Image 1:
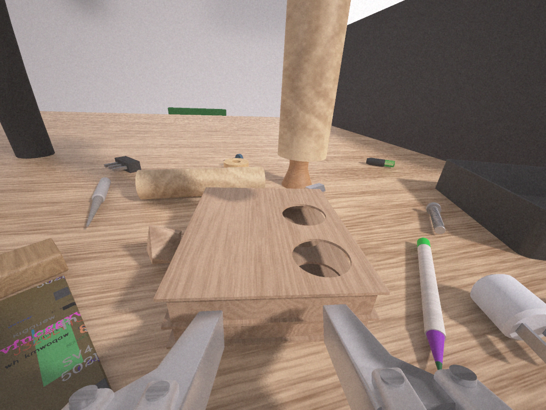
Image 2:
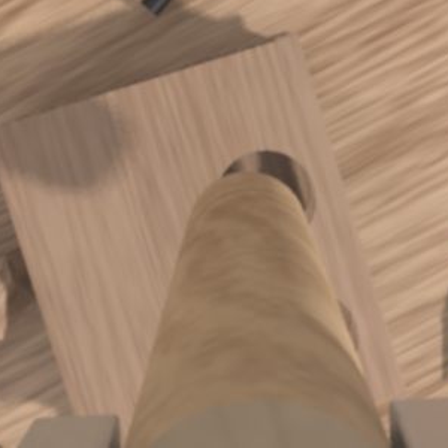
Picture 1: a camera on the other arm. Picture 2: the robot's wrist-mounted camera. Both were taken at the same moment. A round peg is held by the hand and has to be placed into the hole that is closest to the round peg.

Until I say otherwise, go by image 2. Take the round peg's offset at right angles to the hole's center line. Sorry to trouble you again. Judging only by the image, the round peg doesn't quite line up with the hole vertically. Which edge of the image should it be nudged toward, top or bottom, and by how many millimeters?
Bottom, 1 mm
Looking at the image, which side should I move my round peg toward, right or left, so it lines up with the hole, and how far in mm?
Right, 6 mm
